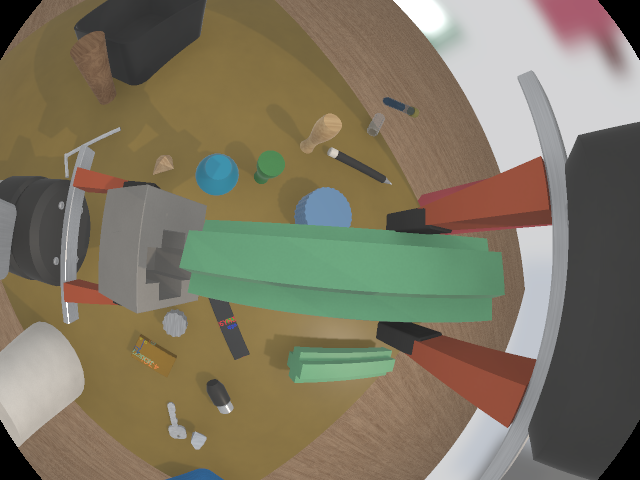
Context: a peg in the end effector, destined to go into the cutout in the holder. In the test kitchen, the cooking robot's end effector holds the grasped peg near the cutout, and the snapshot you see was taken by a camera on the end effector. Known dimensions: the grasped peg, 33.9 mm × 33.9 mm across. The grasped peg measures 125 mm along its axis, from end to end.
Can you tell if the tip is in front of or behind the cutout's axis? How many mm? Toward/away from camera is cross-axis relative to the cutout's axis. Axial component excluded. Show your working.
Tip at (205, 259), cutout at (171, 265)
Gap along the axis ≈ 20.6 mm
Pushed straight in, it lands at (176, 254)
Its miss has a component of 2.5 px away from the viewer
Scale that way ≈ 1.31 px/mm
Offset = 2.5 / 1.31 = 1.9 mm
=> Behind, 1.9 mm
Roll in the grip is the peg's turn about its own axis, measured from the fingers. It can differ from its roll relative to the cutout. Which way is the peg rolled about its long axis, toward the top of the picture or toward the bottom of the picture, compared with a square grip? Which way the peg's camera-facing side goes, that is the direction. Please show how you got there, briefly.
Across its tip, its midline runs from (198, 295) to (214, 226)
Square in the fingers, that would run from (203, 295) to (208, 224)
So it's rolled about 16° toward the top of the picture
=> Up
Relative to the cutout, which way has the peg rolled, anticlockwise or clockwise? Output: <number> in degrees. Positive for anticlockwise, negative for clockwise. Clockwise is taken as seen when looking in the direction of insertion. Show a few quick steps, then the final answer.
Across its tip, its midline runs from (198, 295) to (214, 226)
Matched to the cutout, that would run from (203, 295) to (208, 223)
So it's rolled about 16° clockwise
=> -16
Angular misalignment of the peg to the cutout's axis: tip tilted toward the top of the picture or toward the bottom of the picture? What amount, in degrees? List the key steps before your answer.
Tip at (205, 259)
50 mm back along its center line: (309, 272)
If it were straight, that would be at (308, 274)
The difference has a component of 2.6 px toward the top of the picture
At about 2.5 px/mm, that's 2.6 / 2.5 = 1.0 mm
Its tail end leans asin(1.0 / 50) = 1° that way, so its tip points toward the bottom of the picture
=> Down, 1 degree
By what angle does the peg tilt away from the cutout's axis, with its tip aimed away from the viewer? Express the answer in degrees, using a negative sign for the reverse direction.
-1
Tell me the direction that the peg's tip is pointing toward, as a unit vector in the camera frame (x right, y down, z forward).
[-0.99, -0.07, 0.14]
